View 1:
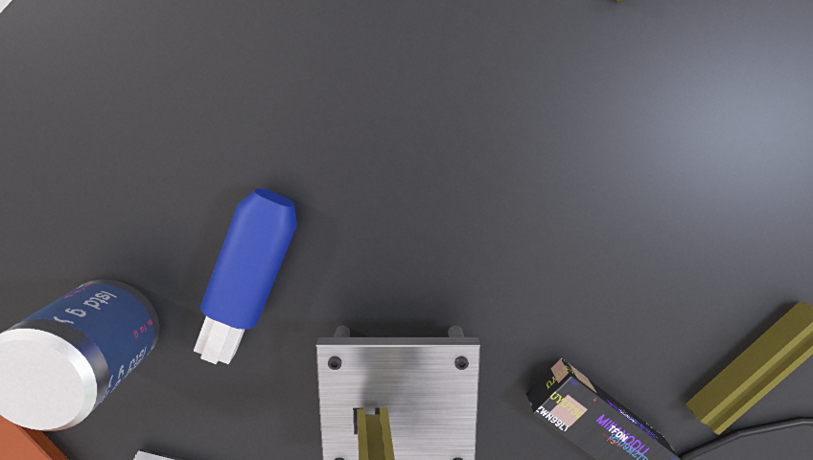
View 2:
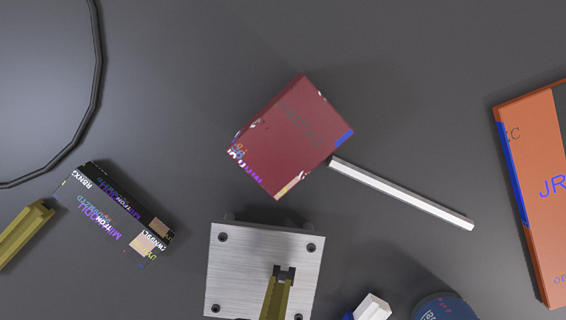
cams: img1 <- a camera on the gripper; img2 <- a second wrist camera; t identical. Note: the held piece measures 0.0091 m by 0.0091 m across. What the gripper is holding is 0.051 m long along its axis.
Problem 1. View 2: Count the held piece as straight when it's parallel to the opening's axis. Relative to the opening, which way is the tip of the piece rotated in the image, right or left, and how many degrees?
Right, 7 degrees

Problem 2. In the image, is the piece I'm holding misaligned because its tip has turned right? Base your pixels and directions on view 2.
Yes

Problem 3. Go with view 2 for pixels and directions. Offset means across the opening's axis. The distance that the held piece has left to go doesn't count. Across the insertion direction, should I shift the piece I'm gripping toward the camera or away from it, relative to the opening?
I should shift it toward the camera.

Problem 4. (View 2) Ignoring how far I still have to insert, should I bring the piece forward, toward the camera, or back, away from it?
I should bring it forward.

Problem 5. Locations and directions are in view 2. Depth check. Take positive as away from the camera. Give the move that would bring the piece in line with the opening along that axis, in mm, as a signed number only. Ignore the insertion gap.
-3

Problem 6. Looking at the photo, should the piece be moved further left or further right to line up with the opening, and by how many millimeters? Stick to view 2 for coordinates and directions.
Further right, 2 mm
